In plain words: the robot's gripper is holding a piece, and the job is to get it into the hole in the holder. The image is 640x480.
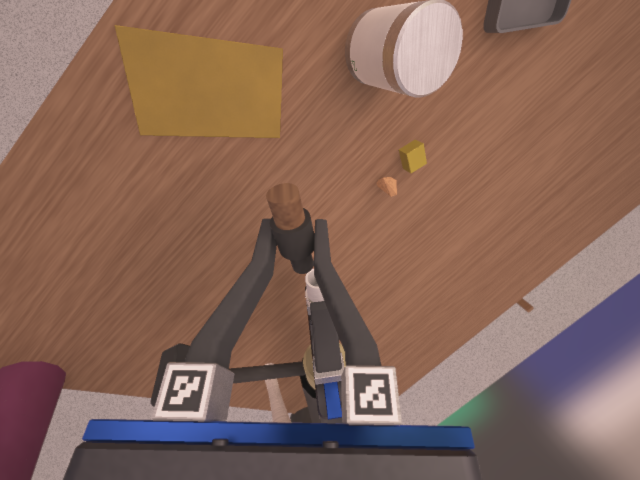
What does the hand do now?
Tilt the piece's tail end 5 degrees to the right, pivoting on its tip. Move the piece 8 mm to the right and 10 mm away from the viewer. Then guide it straight in.
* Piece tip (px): [303, 265]
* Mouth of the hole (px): [317, 277]
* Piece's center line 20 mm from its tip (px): [296, 240]
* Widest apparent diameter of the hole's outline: 21 px
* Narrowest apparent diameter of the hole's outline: 17 px
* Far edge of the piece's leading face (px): [302, 258]
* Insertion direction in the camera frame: [0.05, 0.69, 0.72]
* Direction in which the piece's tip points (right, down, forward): [0.14, 0.70, 0.70]
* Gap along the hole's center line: 27 mm
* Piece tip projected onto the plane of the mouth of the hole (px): [307, 292]
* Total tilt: 6 degrees
